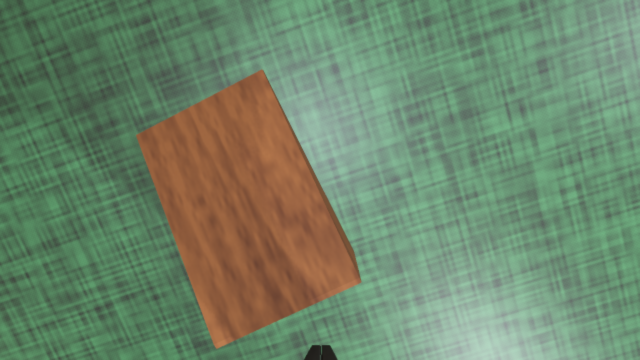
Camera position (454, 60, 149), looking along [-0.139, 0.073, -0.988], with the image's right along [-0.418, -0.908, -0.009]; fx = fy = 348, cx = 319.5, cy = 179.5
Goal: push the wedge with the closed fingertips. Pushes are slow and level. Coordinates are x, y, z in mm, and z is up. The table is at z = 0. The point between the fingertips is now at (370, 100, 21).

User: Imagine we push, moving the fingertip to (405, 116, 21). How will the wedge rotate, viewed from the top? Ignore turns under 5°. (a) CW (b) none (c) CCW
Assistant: a

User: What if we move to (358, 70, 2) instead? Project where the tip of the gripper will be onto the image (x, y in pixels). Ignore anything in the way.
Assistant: (392, 326)

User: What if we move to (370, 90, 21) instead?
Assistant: (342, 348)
